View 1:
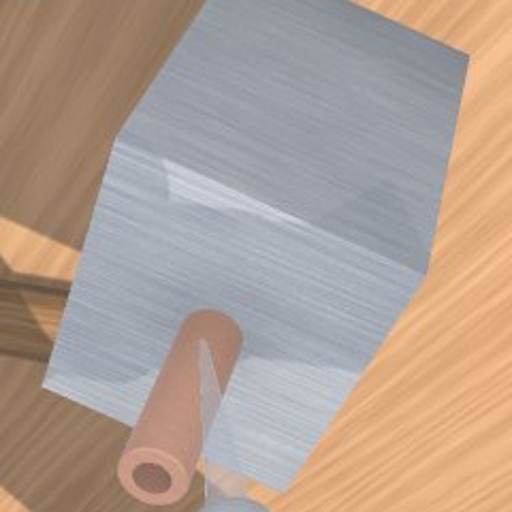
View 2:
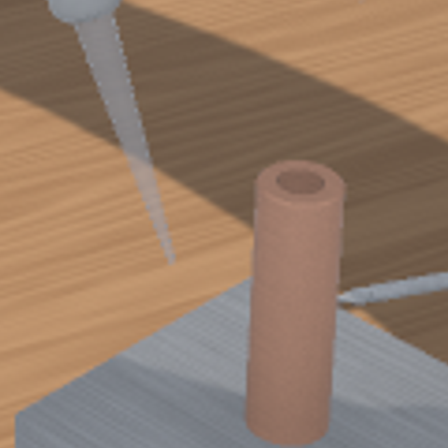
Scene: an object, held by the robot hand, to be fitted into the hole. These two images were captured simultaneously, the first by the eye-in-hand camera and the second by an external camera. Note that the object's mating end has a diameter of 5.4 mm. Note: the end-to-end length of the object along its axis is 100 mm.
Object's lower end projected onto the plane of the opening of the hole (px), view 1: [203, 341]
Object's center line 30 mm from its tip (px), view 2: [106, 58]
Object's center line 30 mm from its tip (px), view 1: [224, 483]
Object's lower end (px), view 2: [172, 262]
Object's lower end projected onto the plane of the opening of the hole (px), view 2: [172, 264]

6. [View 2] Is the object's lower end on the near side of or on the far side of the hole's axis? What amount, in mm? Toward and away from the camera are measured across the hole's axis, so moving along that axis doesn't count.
Near side, 23 mm

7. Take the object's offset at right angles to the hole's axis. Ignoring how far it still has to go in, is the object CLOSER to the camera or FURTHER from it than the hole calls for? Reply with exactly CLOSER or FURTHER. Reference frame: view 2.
CLOSER
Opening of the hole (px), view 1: [152, 478]
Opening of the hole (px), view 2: [300, 181]
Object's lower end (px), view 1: [202, 342]

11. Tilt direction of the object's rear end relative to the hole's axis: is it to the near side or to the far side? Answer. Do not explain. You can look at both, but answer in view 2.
Far side

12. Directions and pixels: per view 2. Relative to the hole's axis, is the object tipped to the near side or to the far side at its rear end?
Far side

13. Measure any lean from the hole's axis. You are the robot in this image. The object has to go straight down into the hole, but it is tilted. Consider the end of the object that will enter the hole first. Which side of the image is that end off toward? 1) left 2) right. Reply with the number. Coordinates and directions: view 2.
2

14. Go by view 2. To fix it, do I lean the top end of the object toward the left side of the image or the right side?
Right side
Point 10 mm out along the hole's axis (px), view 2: [304, 119]

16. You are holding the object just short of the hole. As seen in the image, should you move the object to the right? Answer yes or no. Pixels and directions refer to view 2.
Yes

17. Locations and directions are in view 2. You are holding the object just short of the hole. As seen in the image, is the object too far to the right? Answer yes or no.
No
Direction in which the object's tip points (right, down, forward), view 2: [0.31, 0.91, 0.26]

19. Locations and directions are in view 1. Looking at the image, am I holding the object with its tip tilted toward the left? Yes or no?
Yes
